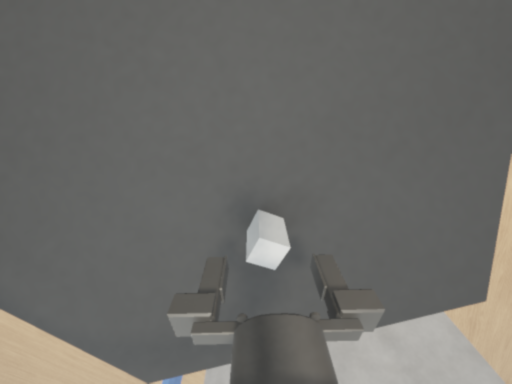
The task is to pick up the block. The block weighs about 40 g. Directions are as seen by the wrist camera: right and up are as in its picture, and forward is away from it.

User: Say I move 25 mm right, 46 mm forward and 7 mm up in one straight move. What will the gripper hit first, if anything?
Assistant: The block

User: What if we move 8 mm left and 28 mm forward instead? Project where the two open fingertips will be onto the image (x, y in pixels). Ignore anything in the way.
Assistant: (223, 250) and (292, 248)

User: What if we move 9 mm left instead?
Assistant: (215, 261) and (298, 259)

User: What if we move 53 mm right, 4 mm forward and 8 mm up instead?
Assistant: (299, 249) and (379, 247)

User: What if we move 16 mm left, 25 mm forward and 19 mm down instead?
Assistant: (213, 273) and (284, 272)
